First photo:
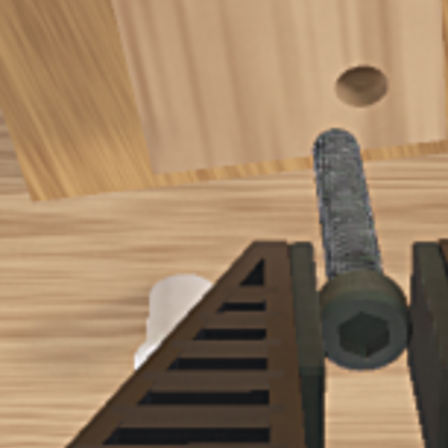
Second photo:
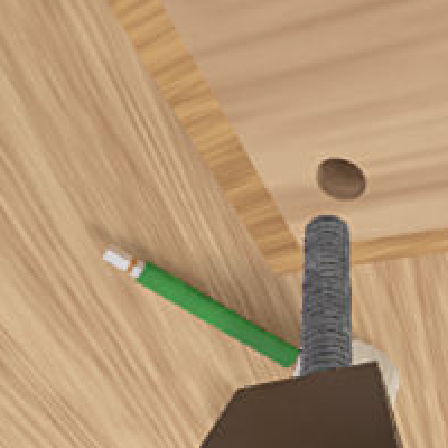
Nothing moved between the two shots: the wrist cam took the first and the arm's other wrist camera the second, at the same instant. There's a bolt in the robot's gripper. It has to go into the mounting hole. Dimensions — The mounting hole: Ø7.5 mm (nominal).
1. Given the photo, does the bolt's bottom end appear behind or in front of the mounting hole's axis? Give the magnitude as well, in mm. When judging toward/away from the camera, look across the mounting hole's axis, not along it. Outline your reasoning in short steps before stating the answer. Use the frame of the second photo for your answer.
The second photo: tip at (327, 232), mounting hole at (340, 179)
The first photo: tip at (335, 148), mounting hole at (361, 86)
Let g be the gap along the axis, d the offset away from the second photo's camera, and s the offset to the right in the second photo
s ≈ 0.7 mm
In the second photo it looks 6.5 mm out along the axis: 0.68 g + 0.73 d = 6.5
In the first photo it looks -4.5 mm across the axis (right is positive): 0.73 d + 0.68 s = -4.5
Solving: g = 16.9 mm, d = -6.8 mm
Final answer: 6.8 mm in front
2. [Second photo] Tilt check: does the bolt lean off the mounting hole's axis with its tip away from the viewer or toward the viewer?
Away
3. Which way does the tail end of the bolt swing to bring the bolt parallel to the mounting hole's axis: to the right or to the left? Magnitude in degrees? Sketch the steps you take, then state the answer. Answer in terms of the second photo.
Tip at (327, 232)
20 mm back along its center line: (326, 345)
If it were straight, that would be at (284, 354)
The difference has a component of 35.9 px to the right
At about 8.76 px/mm, that's 35.9 / 8.76 = 4.1 mm
Its tail end leans asin(4.1 / 20) = 12° that way, so its tip points to the left
Final answer: 12 deg left
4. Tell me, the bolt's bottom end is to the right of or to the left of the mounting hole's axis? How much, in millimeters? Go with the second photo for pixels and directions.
0.7 mm right
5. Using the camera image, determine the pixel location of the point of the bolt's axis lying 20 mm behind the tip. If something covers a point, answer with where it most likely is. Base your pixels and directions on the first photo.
(348, 233)
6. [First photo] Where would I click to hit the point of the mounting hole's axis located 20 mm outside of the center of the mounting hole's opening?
(380, 189)
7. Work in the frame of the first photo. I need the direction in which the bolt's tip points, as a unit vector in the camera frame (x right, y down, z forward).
[0.00, -0.35, 0.94]
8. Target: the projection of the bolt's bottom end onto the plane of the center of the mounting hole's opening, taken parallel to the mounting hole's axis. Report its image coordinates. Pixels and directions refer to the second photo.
(358, 145)
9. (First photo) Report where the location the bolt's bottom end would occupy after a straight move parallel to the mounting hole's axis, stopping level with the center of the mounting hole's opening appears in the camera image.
(323, 64)
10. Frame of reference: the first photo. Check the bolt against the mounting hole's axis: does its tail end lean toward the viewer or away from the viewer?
Toward
